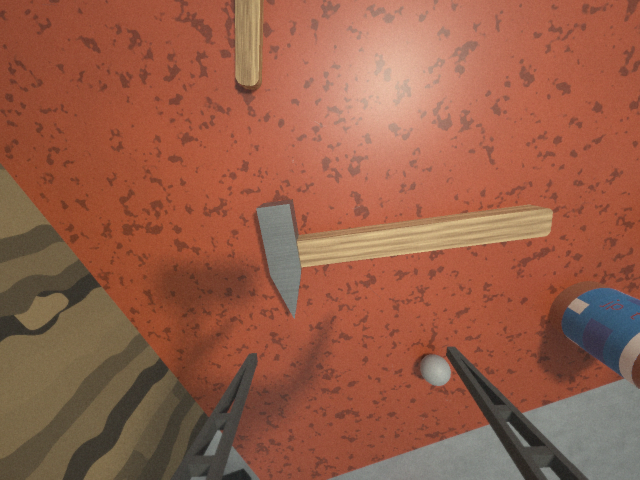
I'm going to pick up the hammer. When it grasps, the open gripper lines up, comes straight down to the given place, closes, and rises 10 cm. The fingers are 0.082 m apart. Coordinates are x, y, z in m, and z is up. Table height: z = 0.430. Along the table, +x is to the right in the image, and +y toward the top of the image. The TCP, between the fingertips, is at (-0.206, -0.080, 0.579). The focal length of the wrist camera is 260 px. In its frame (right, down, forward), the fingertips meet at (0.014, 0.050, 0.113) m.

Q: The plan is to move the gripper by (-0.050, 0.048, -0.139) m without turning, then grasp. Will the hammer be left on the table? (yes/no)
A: yes

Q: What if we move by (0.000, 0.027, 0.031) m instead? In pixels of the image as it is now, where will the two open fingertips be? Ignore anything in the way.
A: (226, 357) and (508, 348)

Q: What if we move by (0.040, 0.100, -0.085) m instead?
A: (340, 131) and (470, 125)

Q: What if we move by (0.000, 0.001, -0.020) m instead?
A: (266, 327) and (428, 321)

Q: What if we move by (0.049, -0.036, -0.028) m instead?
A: (357, 374) and (500, 370)
